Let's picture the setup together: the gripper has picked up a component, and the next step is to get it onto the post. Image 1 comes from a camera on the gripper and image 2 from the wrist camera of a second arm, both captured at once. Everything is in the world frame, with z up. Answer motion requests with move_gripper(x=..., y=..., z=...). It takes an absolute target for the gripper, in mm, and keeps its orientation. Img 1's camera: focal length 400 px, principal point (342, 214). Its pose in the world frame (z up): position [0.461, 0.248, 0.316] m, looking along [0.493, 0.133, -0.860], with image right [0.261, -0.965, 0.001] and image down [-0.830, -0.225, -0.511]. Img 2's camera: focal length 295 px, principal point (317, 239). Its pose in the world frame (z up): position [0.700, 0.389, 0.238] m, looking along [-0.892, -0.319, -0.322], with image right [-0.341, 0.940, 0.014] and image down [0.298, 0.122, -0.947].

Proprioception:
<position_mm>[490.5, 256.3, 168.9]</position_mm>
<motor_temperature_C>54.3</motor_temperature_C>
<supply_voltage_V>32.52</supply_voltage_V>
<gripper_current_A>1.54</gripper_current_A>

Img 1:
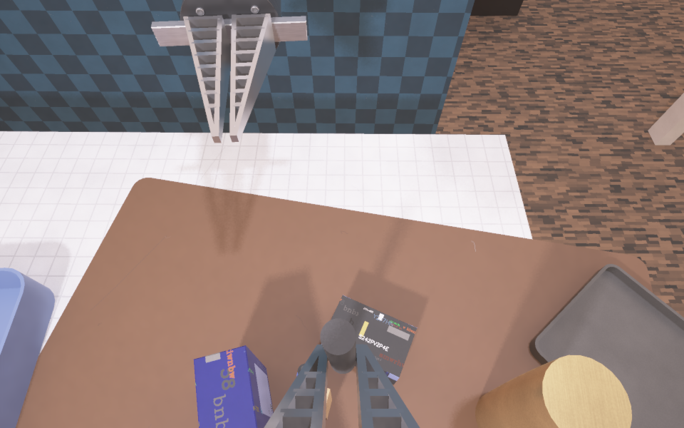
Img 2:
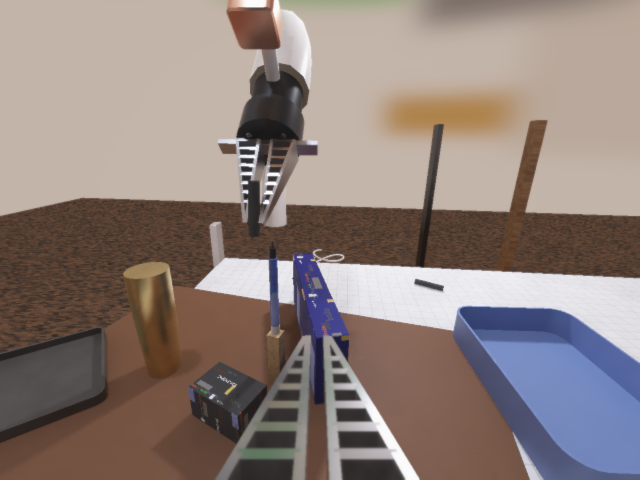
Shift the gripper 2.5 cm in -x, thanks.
move_gripper(x=465.5, y=256.3, z=168.9)
